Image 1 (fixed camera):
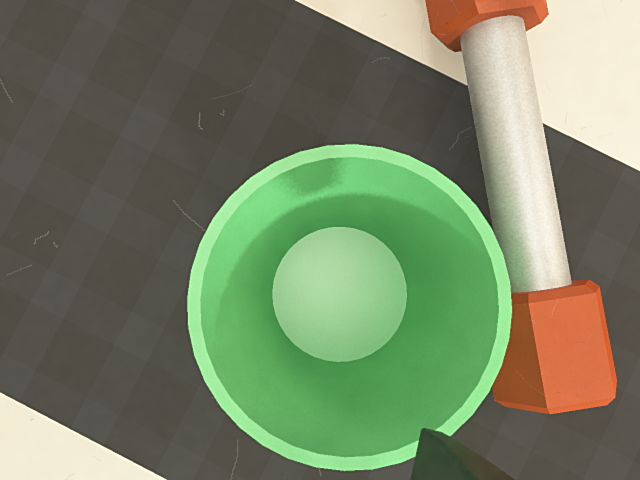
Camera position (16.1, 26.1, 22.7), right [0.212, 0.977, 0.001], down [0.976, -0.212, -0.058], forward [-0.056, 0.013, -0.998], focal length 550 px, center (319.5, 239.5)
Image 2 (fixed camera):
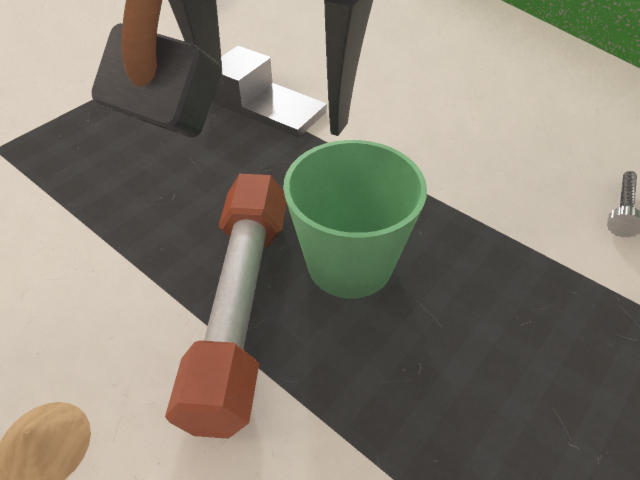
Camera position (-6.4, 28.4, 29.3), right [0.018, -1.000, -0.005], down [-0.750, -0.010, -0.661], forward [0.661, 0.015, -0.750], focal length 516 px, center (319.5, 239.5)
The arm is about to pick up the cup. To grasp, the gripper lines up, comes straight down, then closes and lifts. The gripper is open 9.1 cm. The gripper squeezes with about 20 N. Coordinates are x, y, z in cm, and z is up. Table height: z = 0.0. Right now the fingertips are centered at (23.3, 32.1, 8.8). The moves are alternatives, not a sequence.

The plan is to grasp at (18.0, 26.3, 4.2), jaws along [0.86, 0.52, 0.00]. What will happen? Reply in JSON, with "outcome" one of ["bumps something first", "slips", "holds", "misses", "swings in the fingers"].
{"outcome": "bumps something first"}

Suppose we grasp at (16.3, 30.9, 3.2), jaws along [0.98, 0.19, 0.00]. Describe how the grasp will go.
A finger hits the dumbbell on the way in.

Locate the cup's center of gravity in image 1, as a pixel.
(342, 297)
